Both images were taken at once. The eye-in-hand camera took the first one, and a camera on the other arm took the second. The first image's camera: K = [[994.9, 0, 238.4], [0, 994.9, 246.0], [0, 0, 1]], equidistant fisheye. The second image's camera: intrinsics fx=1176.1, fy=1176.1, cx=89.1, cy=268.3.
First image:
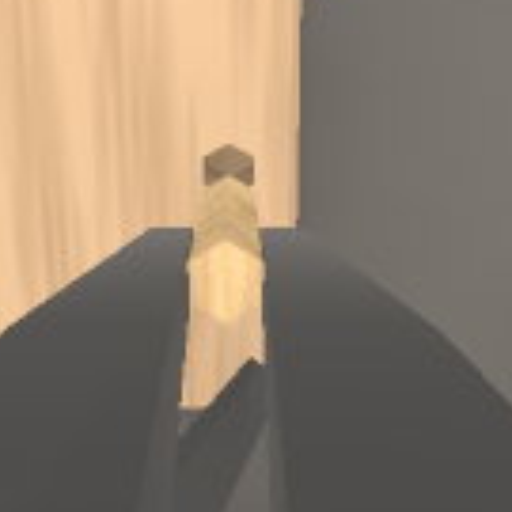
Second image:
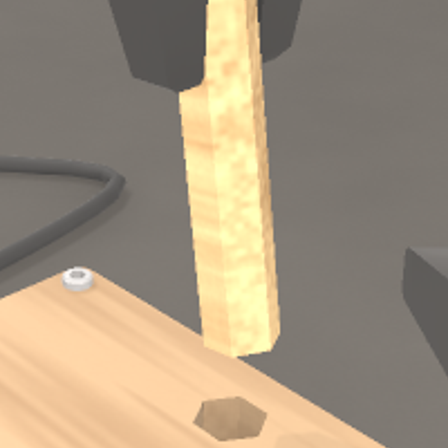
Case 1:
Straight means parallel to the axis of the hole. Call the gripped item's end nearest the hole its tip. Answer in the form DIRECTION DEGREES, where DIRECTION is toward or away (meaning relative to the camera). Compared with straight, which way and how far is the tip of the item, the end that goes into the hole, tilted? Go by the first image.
away 9
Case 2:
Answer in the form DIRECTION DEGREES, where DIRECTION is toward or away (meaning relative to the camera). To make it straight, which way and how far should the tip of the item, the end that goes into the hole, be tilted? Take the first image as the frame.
toward 9
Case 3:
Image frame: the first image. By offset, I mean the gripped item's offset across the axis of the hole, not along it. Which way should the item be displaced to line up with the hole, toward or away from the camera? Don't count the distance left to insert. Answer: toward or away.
toward
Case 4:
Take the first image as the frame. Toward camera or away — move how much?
1.4 mm toward the camera.
